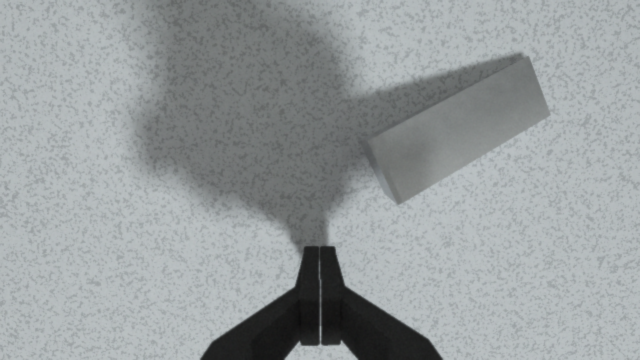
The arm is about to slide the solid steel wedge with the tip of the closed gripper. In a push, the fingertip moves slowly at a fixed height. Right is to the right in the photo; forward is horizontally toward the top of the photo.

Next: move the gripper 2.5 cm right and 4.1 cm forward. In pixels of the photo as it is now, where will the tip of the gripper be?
[388, 159]

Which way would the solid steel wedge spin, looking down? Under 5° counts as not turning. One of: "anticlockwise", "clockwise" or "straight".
clockwise
